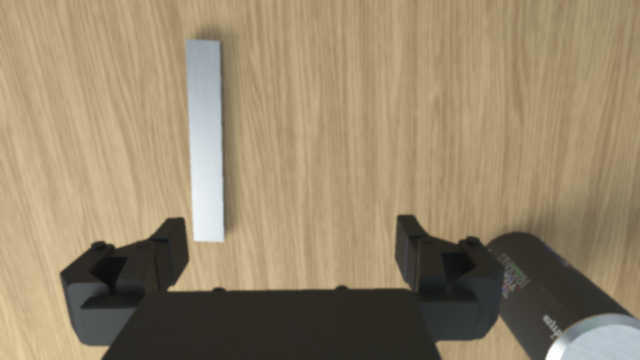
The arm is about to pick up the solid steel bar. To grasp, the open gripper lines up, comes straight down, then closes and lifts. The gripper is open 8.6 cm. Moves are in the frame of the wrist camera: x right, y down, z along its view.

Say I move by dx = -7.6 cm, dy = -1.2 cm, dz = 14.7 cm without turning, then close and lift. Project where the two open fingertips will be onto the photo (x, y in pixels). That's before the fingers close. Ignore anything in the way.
(151, 196) and (262, 195)

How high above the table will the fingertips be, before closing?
1.7 cm

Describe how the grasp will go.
The fingers miss it, and close on air.

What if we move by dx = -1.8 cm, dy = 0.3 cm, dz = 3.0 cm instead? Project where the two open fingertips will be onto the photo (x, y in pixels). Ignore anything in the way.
(171, 237) and (347, 234)

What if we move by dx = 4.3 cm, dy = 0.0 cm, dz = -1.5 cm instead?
(288, 245) and (515, 242)

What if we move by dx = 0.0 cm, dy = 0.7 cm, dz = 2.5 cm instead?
(204, 245) and (385, 243)

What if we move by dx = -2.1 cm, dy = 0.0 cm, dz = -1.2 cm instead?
(123, 244) and (346, 241)

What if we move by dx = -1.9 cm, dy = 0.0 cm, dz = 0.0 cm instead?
(141, 239) and (348, 237)

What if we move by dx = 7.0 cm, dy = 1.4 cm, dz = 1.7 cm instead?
(354, 265) and (542, 262)

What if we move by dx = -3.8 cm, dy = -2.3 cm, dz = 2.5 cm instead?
(124, 183) and (305, 181)

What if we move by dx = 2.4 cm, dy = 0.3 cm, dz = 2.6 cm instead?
(254, 238) and (434, 235)
